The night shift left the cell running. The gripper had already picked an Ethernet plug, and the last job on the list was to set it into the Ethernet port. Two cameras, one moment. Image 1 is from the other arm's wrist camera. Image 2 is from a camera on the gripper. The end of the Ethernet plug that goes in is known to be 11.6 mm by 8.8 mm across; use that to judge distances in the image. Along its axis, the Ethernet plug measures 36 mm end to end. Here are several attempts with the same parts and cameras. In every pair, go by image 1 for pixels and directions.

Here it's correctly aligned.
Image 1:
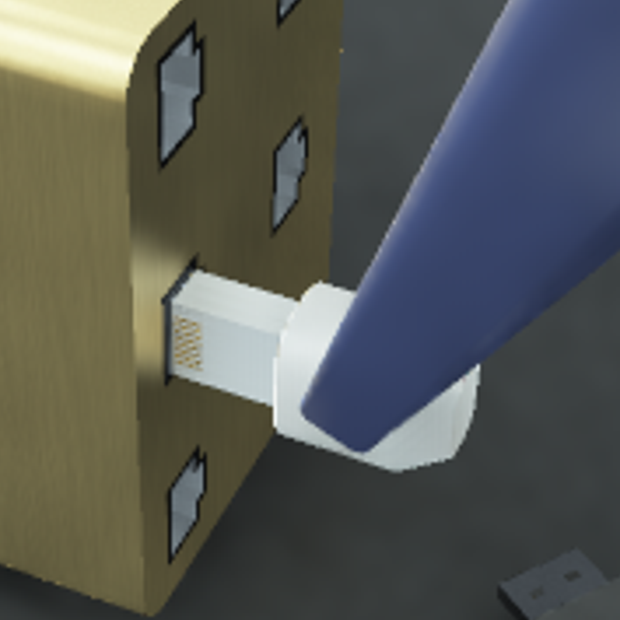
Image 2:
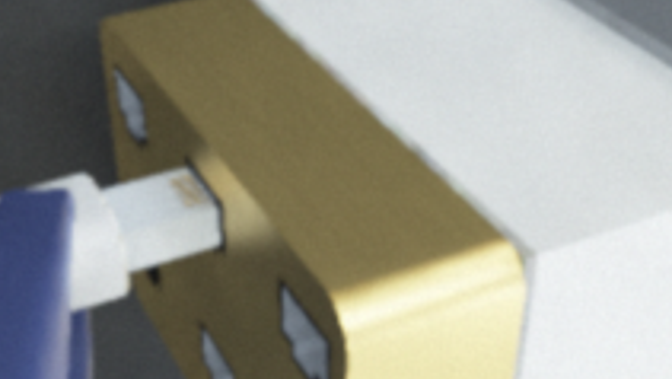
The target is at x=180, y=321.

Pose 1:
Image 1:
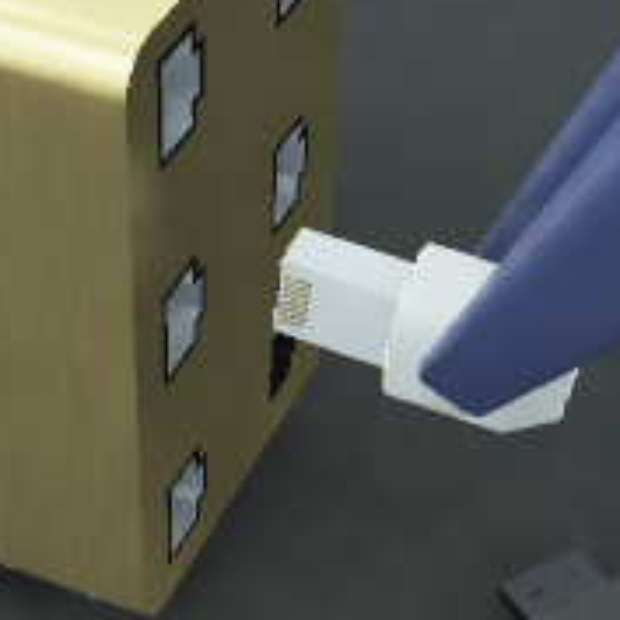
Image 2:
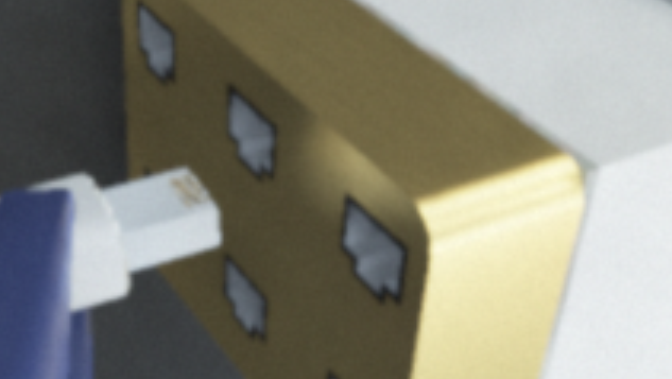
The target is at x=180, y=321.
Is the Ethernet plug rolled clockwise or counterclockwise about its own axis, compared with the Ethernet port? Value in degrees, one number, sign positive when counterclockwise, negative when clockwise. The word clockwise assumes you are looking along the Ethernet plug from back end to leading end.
2

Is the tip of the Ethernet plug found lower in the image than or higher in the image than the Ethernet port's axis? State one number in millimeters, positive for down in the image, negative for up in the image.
-8.7
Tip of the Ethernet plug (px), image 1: x=286, y=278

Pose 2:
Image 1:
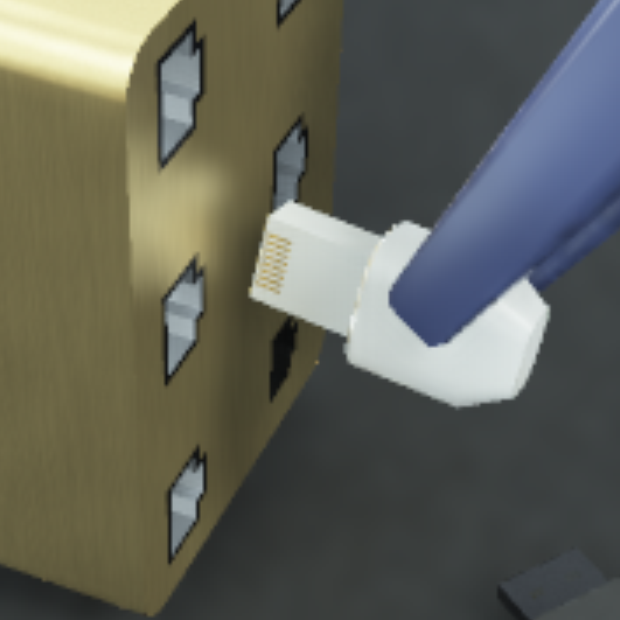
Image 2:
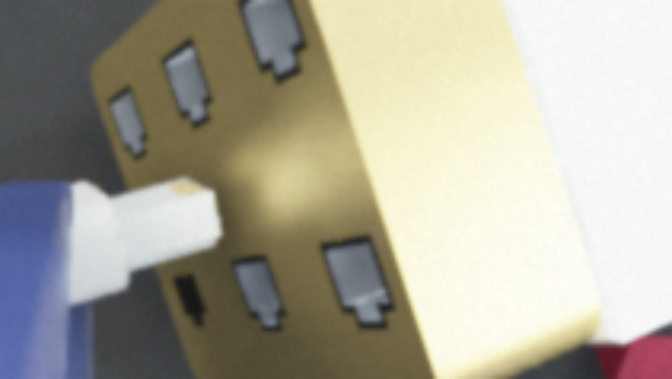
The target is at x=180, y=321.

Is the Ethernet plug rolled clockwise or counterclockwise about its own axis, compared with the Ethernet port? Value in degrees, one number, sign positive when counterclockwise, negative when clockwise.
-16

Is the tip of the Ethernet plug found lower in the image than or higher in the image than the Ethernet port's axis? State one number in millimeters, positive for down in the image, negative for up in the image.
-11.9
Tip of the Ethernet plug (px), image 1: x=268, y=248

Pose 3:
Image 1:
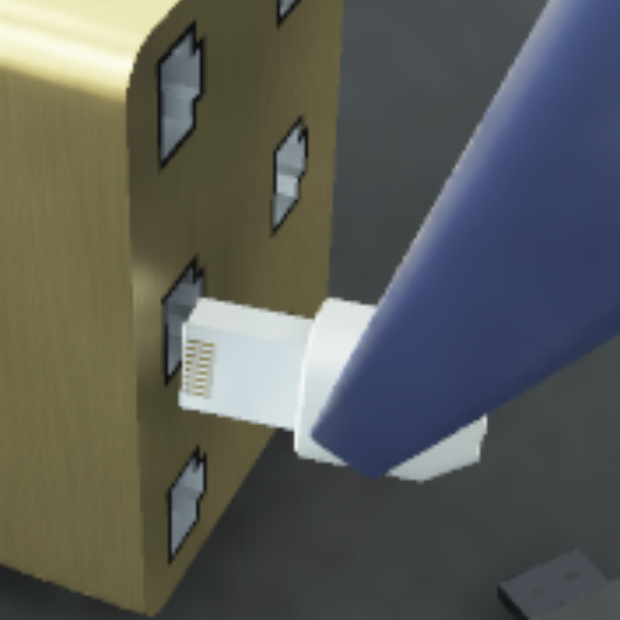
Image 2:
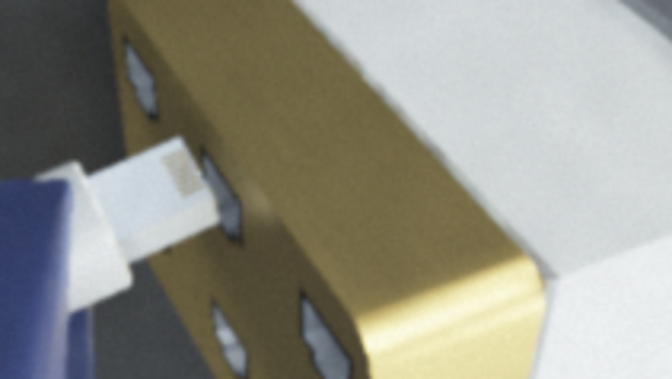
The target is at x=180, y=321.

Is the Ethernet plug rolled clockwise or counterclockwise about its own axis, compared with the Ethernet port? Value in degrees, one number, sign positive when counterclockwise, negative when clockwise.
-13

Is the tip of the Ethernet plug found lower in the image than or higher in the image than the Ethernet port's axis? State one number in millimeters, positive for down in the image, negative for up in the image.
3.2
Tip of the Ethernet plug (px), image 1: x=188, y=351

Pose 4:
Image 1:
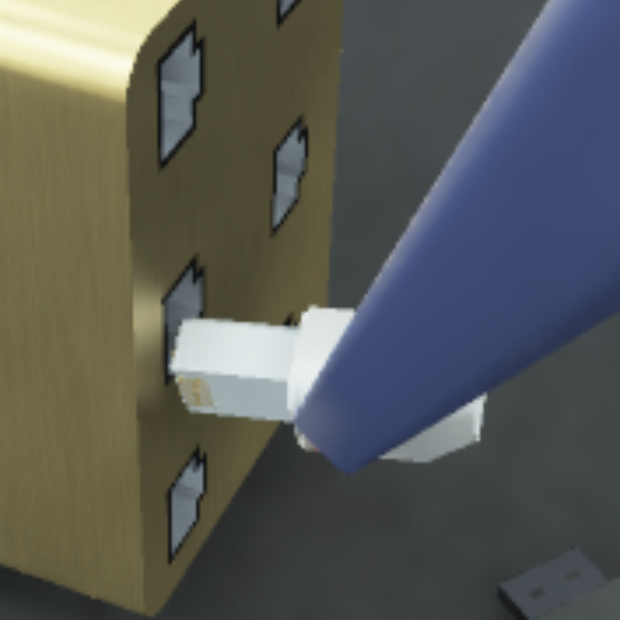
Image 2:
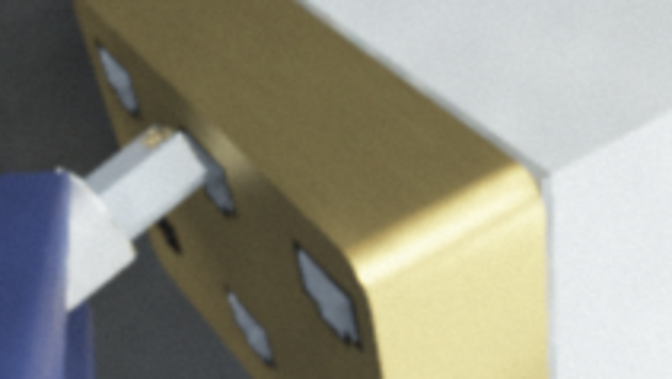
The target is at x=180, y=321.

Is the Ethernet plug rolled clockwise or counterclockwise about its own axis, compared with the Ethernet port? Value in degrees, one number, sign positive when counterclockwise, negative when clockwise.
22

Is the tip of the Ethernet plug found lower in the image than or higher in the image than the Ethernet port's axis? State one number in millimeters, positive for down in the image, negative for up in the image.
5.1
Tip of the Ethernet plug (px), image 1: x=183, y=366

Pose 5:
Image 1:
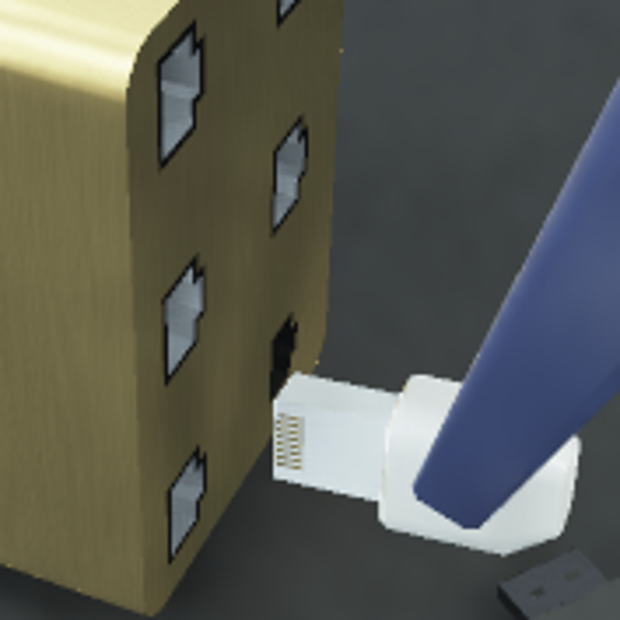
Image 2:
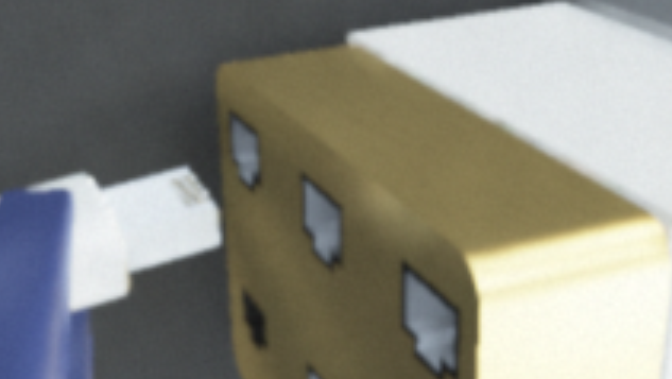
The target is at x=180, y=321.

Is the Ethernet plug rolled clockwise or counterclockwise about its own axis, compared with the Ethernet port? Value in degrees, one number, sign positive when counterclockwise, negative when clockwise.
-11

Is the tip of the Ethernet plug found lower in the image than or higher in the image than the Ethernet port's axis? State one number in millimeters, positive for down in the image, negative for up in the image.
8.3
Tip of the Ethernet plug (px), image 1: x=282, y=424
